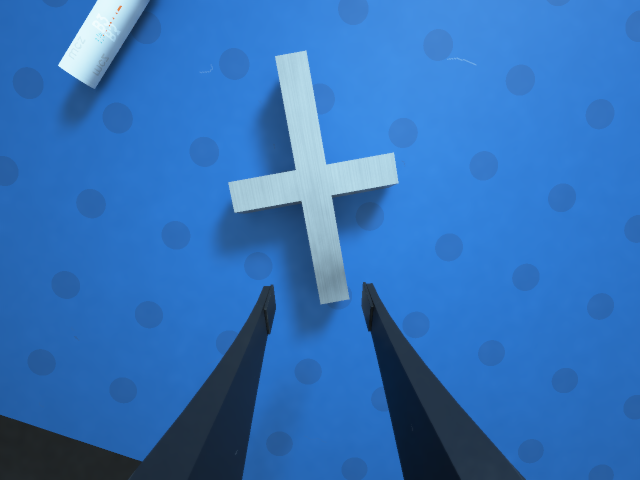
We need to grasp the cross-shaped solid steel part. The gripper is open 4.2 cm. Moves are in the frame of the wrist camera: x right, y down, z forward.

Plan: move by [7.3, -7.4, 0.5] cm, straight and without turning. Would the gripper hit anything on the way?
No.

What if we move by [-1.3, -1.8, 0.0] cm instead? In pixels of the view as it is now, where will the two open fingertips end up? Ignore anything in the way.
[248, 258] and [335, 256]

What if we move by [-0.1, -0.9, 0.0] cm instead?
[273, 278] and [360, 276]
